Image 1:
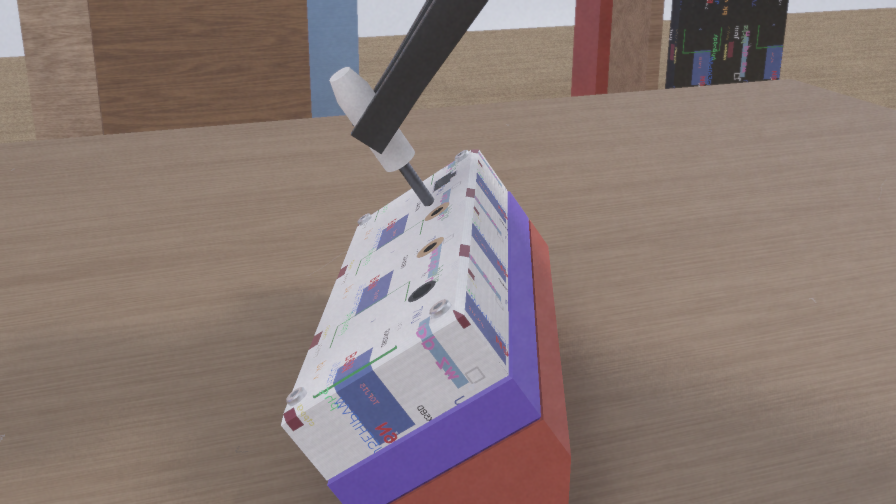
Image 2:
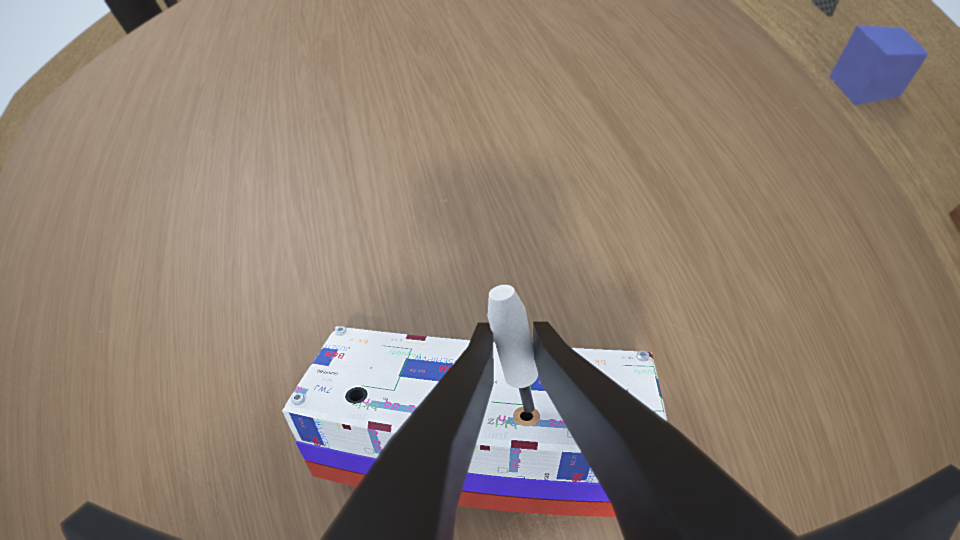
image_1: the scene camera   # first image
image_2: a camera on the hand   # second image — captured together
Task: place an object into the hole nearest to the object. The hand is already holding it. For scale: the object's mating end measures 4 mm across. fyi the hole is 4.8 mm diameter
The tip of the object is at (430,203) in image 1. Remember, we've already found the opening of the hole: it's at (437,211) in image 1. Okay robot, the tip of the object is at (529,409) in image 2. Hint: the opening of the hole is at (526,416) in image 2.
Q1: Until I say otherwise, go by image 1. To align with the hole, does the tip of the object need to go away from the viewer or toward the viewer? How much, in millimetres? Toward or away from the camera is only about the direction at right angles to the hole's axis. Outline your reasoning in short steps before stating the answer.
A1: Image 1: tip at (430,203), hole at (437,211)
Image 2: tip at (529,409), hole at (526,416)
Let g be the gap along the axis, d the offset away from image 1's camera, and s the offset to the right in image 1
s ≈ -0.3 mm
In image 1 it looks 3.4 mm out along the axis: 0.97 g + 0.23 d = 3.4
In image 2 it looks 0.8 mm across the axis (right is positive): 0.97 d + 0.23 s = 0.8
Solving: g = 3.3 mm, d = 0.9 mm
=> toward, 0.9 mm
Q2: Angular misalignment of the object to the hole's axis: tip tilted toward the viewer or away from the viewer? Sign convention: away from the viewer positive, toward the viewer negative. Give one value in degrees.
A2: +12
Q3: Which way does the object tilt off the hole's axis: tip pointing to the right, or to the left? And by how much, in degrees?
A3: left, 1°
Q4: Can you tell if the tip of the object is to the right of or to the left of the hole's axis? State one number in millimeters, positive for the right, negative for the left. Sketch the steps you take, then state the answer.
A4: Tip at (430,203), hole at (437,211)
Gap along the axis ≈ 3.3 mm
Pushed straight in, it lands at (435,211)
Its miss has a component of 0.9 px to the left
Scale that way ≈ 3.12 px/mm
Offset = 0.9 / 3.12 = 0.3 mm
=> -0.3
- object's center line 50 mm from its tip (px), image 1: (342,78)
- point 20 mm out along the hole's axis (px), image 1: (400,161)
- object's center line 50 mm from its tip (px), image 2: (502,297)
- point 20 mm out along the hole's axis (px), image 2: (529,376)
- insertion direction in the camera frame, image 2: [0.02, 0.86, 0.50]
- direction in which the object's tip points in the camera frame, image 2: [0.22, 0.83, 0.52]
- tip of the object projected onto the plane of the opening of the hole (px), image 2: (528,415)
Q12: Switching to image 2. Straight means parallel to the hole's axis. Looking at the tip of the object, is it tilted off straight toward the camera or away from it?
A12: Away
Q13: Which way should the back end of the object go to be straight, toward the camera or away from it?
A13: Away from the camera, by 4°.
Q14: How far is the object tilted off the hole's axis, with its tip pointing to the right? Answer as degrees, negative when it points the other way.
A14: +11
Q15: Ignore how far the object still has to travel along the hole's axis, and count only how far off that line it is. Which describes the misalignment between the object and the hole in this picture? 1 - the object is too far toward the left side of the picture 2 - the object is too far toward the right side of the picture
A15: 2
